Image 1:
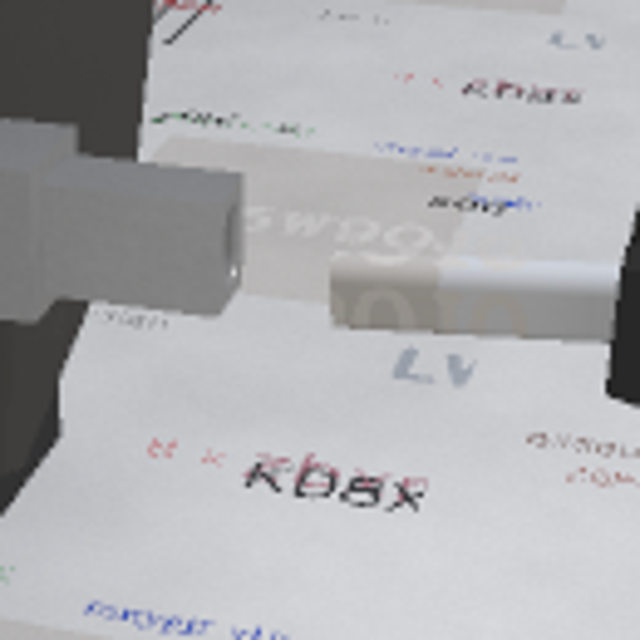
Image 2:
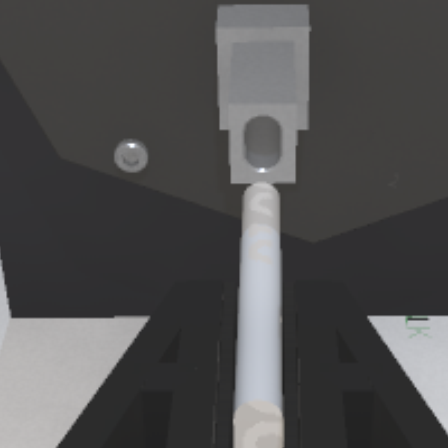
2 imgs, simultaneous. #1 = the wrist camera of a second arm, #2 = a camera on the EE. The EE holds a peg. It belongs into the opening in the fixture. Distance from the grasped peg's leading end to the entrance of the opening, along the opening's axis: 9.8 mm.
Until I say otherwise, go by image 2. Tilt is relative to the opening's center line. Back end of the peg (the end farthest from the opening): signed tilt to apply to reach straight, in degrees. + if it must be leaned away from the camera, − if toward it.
4.6°

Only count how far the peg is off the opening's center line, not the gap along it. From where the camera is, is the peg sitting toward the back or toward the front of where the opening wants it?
back

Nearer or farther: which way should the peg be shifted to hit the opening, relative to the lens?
Nearer
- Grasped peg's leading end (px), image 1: (335,289)
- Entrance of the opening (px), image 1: (231,245)
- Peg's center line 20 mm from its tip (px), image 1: (564,301)
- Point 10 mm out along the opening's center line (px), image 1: (340,258)
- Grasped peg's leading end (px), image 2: (261,210)
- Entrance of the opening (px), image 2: (262,144)
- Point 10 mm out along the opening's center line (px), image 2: (262,189)
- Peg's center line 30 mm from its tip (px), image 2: (259,368)
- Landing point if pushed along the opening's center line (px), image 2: (261,165)
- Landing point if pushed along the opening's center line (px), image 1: (230,276)

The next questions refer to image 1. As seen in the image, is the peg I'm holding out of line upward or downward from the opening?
downward

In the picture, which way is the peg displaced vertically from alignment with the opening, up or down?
Down

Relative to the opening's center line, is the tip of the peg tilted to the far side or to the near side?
Far side
